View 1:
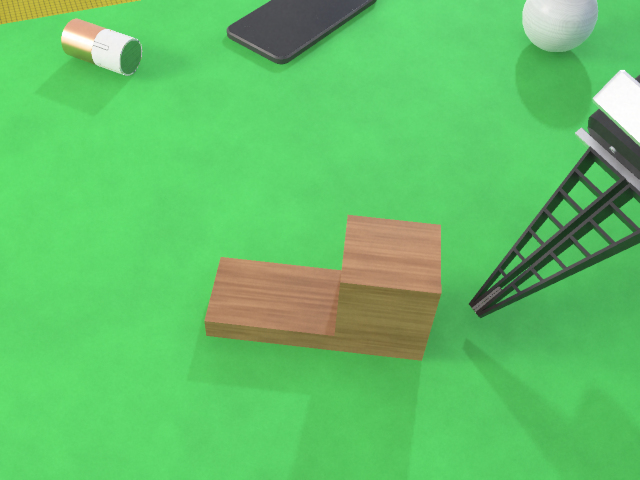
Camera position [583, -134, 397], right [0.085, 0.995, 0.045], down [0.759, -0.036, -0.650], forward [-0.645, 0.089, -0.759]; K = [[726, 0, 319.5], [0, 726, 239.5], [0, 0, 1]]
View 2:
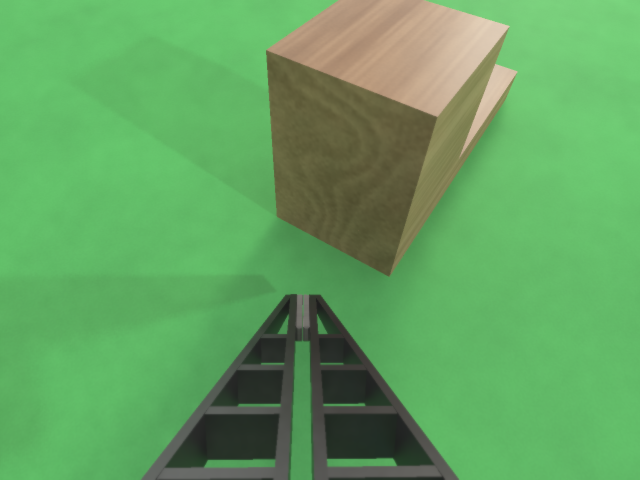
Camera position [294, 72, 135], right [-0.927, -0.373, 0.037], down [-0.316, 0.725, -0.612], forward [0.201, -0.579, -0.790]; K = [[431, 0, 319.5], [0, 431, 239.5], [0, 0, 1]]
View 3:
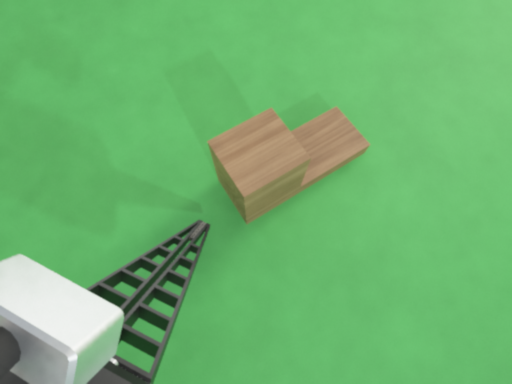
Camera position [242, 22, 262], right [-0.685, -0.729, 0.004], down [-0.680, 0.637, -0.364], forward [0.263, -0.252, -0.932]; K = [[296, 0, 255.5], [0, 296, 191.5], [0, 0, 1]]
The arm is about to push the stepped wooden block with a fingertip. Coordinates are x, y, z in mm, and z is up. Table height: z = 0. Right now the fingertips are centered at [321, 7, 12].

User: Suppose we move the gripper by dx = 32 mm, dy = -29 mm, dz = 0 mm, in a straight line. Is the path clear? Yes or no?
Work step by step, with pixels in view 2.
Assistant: Path of the gripper's tip: [303, 300] to [254, 210]
Height above the table: 12 mm to 12 mm
Nothing is in the way.
Answer: Yes
